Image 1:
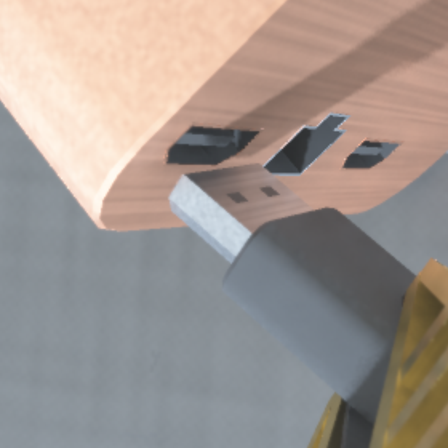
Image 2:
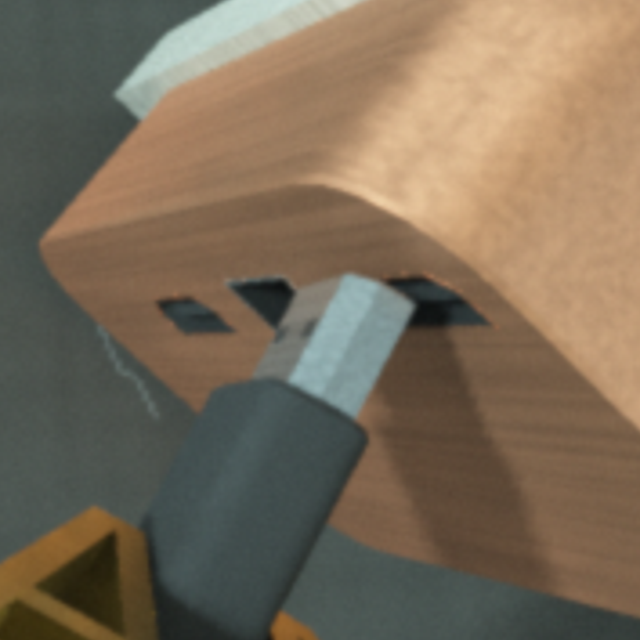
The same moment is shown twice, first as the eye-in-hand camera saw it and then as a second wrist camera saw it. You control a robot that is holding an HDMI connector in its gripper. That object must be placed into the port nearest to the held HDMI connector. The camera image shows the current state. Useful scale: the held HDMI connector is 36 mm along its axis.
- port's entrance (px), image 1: x=209, y=146
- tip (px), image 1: x=209, y=185
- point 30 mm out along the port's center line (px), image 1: x=414, y=400
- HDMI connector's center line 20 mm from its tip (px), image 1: x=366, y=320
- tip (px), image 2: x=350, y=294
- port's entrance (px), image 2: x=414, y=302
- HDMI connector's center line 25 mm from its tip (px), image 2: x=178, y=615
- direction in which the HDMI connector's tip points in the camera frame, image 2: [0.48, -0.87, 0.13]
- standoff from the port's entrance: 2.0 mm
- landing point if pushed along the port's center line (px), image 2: x=368, y=272
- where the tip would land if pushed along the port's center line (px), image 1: x=196, y=169
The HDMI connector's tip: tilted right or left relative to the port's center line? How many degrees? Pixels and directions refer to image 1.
left, 10 degrees
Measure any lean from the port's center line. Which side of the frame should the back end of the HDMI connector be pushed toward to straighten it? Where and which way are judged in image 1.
Left
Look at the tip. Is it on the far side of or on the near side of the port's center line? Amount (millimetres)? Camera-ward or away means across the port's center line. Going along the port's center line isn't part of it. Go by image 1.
far side, 3.0 mm
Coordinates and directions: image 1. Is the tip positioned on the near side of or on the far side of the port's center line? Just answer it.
far side
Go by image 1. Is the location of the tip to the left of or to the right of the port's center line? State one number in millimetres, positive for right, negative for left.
-2.3
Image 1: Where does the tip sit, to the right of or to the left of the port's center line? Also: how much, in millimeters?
left, 2.3 mm
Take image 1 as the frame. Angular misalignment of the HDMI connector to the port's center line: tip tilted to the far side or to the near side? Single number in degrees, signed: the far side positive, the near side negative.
4
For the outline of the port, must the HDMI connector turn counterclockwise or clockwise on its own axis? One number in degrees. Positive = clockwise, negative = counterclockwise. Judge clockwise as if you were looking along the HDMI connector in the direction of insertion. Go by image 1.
6
